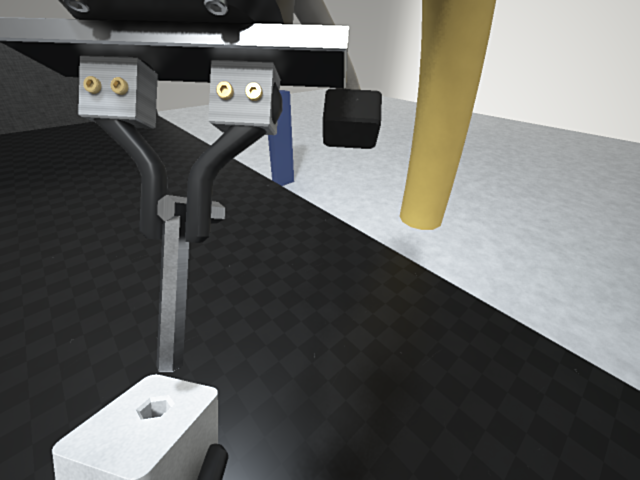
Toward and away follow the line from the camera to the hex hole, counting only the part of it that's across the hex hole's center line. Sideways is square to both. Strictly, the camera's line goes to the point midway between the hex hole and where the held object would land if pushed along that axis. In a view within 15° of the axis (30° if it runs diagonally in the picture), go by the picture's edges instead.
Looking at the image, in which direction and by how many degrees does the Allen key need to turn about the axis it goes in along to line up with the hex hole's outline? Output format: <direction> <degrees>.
counterclockwise 8
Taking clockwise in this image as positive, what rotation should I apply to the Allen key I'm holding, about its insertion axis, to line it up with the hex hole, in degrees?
-8°
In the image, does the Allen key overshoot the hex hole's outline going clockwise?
Yes.
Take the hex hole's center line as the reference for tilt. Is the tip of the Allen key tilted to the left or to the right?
The tip is tilted to the left.
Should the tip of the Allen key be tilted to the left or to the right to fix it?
The tip should be tilted to the right.
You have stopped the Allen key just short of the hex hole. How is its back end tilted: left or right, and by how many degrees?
Right, 4°
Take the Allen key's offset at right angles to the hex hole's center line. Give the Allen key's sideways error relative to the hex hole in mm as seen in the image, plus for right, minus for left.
+4.1 mm
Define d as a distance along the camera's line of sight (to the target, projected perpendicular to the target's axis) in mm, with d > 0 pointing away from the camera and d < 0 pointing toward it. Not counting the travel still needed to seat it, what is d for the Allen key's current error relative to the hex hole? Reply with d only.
5.3
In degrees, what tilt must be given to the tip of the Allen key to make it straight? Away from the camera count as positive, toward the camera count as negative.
+4°
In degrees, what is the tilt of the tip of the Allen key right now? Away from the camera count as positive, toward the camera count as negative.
-4°
